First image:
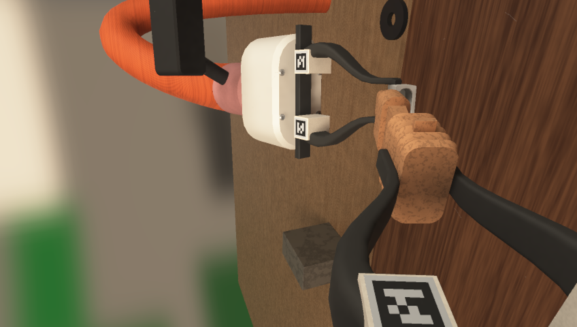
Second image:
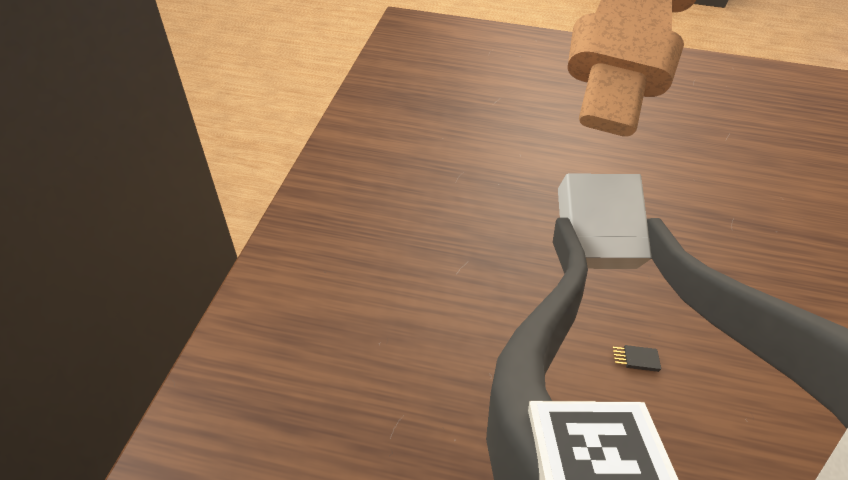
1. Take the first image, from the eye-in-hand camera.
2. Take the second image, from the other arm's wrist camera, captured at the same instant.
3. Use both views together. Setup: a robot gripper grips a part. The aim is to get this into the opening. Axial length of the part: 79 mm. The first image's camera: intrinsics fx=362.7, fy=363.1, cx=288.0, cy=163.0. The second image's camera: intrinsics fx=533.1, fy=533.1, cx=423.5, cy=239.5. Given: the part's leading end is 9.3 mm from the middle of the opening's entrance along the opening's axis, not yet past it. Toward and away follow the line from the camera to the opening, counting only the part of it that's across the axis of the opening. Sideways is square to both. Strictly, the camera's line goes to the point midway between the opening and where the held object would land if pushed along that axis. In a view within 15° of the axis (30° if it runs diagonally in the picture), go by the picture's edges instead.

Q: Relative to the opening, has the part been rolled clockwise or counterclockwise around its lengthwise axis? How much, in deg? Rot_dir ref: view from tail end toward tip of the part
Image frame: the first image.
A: 0°
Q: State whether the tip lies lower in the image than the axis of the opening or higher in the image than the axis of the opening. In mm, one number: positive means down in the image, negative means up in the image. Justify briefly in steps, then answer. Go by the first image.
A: Tip at (380, 103), opening at (404, 104)
Gap along the axis ≈ 9.3 mm
Pushed straight in, it lands at (377, 101)
Its miss has a component of 2.6 px up in the image
Scale that way ≈ 1.79 px/mm
Offset = 2.6 / 1.79 = 1.5 mm
Answer: -1.5
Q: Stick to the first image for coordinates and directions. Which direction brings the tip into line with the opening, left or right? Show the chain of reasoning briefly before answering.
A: Tip at (380, 103), opening at (404, 104)
Gap along the axis ≈ 9.3 mm
Pushed straight in, it lands at (377, 101)
Its miss has a component of 27.2 px left
Scale that way ≈ 1.8 px/mm
Offset = 27.2 / 1.8 = 15.1 mm
Answer: Right
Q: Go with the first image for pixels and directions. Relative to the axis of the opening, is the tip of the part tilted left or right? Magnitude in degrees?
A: 3° left
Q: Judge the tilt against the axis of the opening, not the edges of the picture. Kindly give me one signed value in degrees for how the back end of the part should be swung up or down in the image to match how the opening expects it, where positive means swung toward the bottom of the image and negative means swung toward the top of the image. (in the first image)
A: -17°
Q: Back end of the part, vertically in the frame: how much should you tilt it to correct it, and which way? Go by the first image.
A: 17°, up
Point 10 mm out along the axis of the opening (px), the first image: (409, 106)
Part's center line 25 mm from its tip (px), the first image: (390, 122)
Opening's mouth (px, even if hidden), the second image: (598, 182)
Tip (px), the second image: (606, 125)
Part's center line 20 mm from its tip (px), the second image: (620, 66)
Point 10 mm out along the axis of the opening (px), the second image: (594, 150)
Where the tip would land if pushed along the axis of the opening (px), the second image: (610, 157)
